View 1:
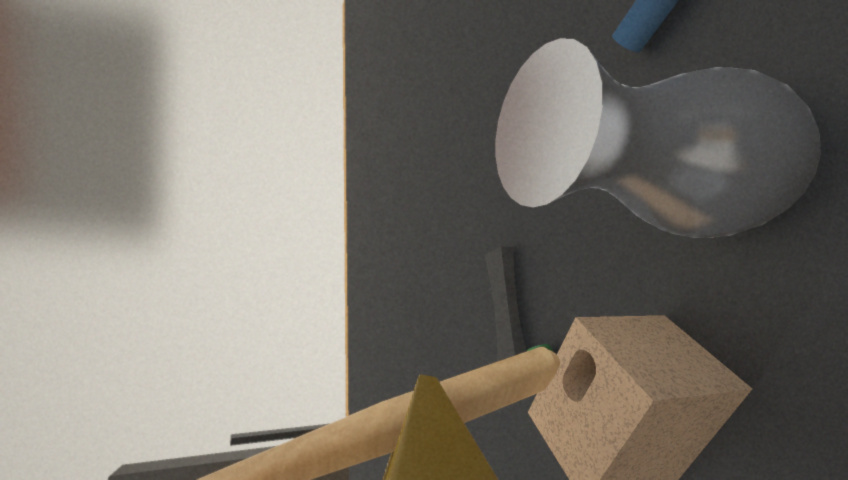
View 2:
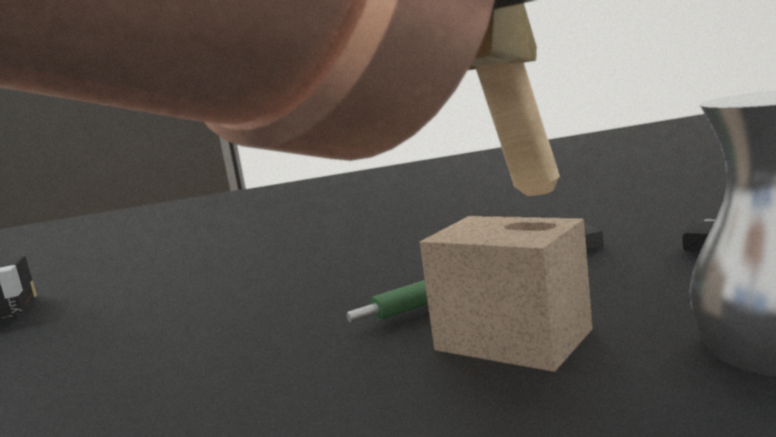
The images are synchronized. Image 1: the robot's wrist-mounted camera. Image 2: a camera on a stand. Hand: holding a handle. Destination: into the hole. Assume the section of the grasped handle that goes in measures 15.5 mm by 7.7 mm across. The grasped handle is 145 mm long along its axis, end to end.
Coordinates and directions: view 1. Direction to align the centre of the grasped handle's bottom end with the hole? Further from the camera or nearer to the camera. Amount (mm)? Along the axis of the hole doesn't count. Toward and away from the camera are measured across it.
Further, 2 mm
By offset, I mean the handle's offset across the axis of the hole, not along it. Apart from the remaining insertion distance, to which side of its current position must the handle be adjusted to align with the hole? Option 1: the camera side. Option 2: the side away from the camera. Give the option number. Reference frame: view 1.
2
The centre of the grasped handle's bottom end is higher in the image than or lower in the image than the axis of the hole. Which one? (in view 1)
Higher
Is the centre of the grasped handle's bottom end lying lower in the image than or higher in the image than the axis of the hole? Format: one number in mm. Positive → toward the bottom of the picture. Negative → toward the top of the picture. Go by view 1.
-4
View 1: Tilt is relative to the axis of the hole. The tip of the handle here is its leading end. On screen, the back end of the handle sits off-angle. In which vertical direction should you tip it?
Up
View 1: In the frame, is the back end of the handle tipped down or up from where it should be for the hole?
down
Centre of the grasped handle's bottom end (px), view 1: (551, 365)
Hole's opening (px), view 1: (578, 375)
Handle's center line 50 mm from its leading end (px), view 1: (398, 423)
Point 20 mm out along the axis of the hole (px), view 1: (524, 380)
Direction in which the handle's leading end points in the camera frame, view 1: [0.89, -0.16, 0.43]
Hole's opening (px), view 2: (530, 226)
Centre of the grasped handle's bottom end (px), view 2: (540, 192)
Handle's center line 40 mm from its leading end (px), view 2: (501, 73)
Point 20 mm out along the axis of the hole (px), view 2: (524, 166)
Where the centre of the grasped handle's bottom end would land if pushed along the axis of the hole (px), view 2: (543, 225)
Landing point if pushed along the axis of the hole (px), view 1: (581, 363)
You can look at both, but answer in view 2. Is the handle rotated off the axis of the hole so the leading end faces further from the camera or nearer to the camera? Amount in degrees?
Further, 5 degrees
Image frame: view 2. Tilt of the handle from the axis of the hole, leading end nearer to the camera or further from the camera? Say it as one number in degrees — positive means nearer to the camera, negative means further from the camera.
-5
